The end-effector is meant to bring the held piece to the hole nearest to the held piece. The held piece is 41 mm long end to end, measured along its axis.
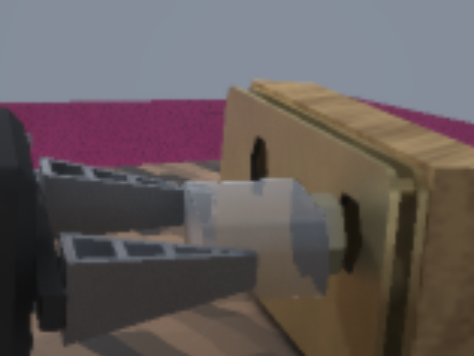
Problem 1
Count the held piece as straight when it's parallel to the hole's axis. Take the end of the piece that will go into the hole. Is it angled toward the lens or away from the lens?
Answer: Toward the lens
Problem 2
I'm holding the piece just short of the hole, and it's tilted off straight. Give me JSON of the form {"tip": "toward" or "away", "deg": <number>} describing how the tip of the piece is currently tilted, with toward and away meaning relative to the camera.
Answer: {"tip": "toward", "deg": 6.9}
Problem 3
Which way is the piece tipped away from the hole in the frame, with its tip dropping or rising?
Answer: rising
